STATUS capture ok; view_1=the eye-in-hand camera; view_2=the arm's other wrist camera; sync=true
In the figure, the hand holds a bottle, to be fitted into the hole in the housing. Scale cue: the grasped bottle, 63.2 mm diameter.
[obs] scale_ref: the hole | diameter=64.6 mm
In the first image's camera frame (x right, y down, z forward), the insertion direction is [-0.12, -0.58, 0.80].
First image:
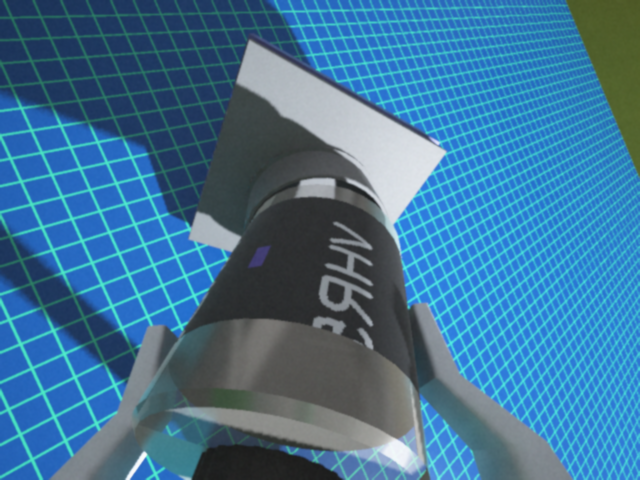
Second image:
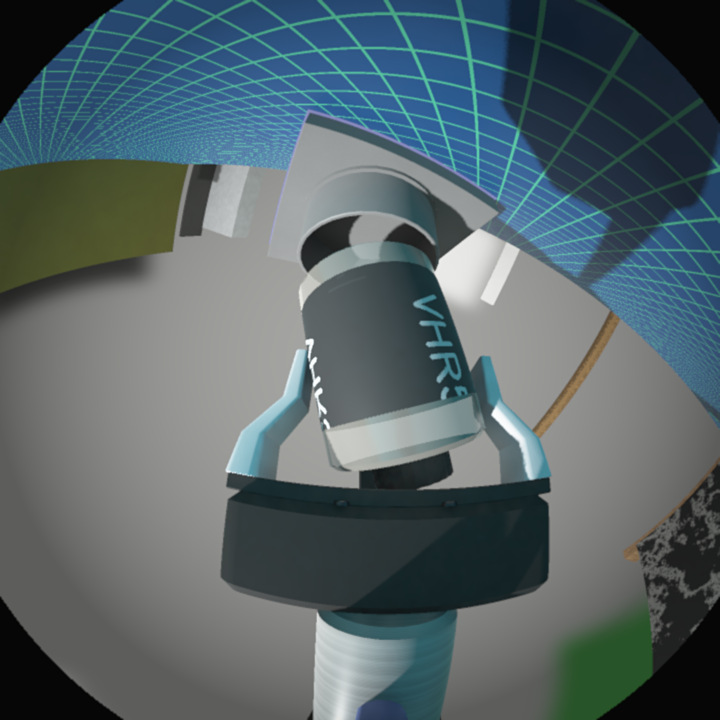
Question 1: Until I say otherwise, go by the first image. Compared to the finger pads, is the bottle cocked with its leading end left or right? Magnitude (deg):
right, 15 deg
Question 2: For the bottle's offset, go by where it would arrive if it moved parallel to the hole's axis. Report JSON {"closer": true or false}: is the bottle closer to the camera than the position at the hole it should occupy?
{"closer": true}
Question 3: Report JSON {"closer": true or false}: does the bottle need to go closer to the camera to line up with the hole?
{"closer": false}
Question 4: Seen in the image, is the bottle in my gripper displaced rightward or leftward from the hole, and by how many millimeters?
Rightward, 1.3 mm
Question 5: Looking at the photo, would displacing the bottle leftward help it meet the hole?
Yes
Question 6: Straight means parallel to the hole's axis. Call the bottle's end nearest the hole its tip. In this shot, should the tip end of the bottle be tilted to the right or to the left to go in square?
It should be tilted to the left.
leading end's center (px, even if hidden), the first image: (322, 250)
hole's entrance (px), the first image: (318, 243)
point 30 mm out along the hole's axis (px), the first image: (327, 291)
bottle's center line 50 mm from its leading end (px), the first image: (299, 357)
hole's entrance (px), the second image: (368, 263)
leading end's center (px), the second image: (366, 283)
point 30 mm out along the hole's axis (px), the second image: (365, 320)
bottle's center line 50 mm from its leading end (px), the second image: (392, 386)
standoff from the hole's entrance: 9.6 mm
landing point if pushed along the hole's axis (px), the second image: (366, 267)
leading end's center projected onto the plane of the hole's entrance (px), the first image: (320, 237)
